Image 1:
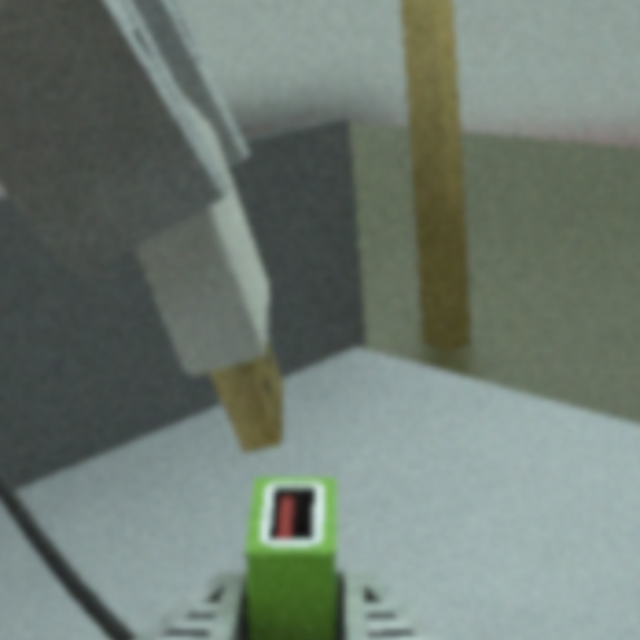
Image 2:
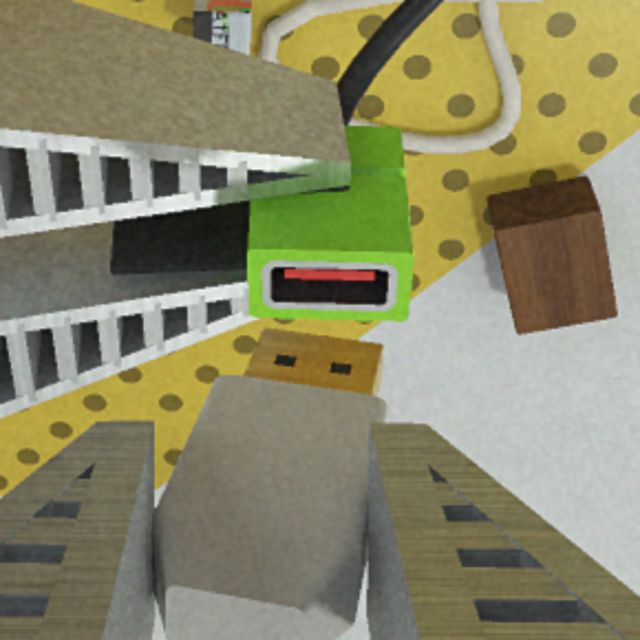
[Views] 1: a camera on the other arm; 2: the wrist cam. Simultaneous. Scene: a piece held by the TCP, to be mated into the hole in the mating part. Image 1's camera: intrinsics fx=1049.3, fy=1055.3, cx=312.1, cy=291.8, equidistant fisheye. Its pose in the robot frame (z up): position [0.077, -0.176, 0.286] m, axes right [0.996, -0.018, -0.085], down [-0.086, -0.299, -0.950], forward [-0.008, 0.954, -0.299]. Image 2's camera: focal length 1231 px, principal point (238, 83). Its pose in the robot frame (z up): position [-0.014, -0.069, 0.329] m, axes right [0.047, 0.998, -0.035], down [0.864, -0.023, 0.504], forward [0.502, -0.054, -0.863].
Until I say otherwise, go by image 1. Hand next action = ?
Tilt the piece's back end 16° right and 10° farther from the camera, pivoting on its tip. Move the piece 3.0 mm right and 0.7 mm farther from the camera. Then guide it straight in.

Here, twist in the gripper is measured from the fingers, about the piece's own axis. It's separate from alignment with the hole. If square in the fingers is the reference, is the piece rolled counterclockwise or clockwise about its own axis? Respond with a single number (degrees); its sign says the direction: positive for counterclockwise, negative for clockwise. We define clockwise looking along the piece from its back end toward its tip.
-1

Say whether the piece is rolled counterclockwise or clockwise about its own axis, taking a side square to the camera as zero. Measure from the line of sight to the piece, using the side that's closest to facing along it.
Clockwise
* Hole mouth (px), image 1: (293, 512)
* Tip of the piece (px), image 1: (264, 418)
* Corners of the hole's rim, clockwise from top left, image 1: (273, 486), (315, 486), (314, 541), (268, 540)
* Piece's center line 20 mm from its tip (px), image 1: (205, 266)
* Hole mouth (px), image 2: (329, 286)
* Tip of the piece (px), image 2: (322, 354)
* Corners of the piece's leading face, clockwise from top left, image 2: (263, 325), (384, 342), (381, 382), (262, 365)
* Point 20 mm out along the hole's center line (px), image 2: (331, 433)
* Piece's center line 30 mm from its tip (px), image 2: (256, 557)
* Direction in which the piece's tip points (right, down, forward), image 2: [0.23, -0.31, 0.92]
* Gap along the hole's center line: 12.7 mm
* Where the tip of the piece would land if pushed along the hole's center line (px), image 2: (321, 265)
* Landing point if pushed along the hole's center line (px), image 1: (267, 516)

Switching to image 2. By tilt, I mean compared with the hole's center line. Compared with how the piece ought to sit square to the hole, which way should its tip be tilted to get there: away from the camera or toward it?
Toward it

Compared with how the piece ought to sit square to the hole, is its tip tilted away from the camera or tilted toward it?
Away from the camera
